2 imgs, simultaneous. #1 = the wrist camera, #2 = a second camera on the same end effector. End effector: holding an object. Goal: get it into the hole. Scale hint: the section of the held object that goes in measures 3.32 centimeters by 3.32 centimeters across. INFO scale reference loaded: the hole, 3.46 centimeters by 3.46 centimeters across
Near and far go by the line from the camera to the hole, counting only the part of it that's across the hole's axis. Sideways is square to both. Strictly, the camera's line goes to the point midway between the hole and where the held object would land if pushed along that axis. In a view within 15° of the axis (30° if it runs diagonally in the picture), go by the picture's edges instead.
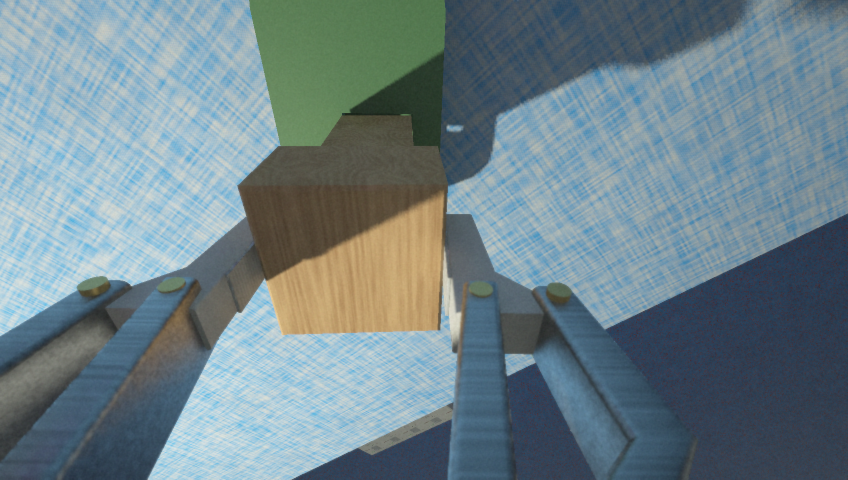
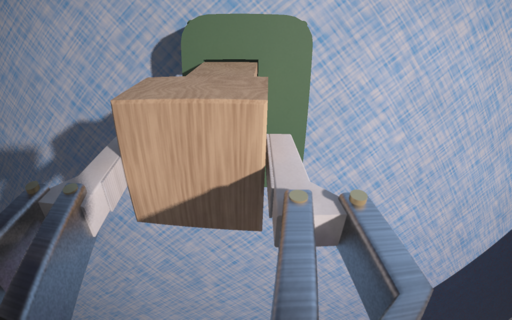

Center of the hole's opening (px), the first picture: [379, 148]
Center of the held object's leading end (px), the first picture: [378, 149]
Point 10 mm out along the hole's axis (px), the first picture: [377, 155]
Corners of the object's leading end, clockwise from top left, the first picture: [341, 115], [411, 115], [411, 180], [349, 180]
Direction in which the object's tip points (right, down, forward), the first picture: [-0.05, -0.54, 0.84]
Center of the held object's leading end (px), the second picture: [230, 87]
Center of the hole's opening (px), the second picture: [230, 85]
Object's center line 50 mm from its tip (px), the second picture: [217, 114]
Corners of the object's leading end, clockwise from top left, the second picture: [203, 62], [257, 62], [256, 113], [205, 112]
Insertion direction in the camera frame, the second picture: [0.00, -0.46, 0.89]
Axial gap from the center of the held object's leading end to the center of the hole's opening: 3.3 mm
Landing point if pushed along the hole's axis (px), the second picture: [230, 86]
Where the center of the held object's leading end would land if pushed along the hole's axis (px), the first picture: [379, 147]
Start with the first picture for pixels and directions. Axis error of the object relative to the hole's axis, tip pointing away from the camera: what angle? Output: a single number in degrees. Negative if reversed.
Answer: +2
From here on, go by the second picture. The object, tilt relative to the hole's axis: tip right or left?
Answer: Right
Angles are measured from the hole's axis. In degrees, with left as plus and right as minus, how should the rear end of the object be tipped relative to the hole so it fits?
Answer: -3°
